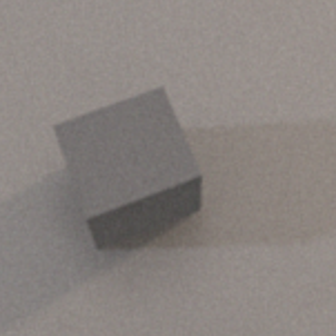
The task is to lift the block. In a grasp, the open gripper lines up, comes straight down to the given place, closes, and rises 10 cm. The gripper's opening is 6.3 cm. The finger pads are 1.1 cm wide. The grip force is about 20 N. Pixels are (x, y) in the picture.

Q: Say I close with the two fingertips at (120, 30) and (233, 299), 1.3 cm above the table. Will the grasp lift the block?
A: Yes.
